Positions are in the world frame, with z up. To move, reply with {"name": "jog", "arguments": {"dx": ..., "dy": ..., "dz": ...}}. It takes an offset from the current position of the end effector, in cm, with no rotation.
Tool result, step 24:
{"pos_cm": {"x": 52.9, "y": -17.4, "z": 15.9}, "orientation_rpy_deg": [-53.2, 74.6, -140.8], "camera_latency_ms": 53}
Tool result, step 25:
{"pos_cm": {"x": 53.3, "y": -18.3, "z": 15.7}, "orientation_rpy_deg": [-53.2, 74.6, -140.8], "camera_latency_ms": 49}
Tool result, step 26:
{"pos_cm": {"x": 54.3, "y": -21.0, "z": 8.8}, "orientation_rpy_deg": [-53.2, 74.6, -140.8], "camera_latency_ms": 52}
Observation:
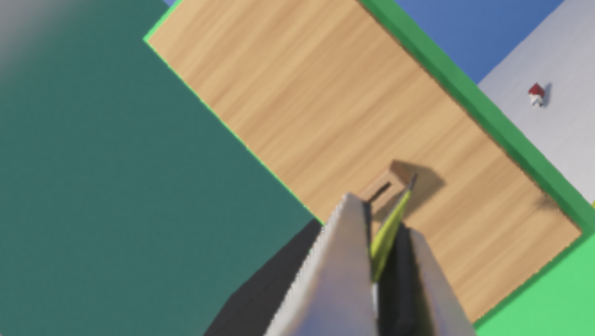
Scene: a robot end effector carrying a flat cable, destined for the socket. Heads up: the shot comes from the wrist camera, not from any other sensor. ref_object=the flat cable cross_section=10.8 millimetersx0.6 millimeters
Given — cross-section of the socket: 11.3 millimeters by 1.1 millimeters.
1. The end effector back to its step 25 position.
{"name": "jog", "arguments": {"dx": -1.0, "dy": 2.7, "dz": 6.9}}
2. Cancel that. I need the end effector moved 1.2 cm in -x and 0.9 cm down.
{"name": "jog", "arguments": {"dx": -1.2, "dy": 0.0, "dz": -0.9}}
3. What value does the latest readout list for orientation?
[-53.2, 74.6, -140.8]
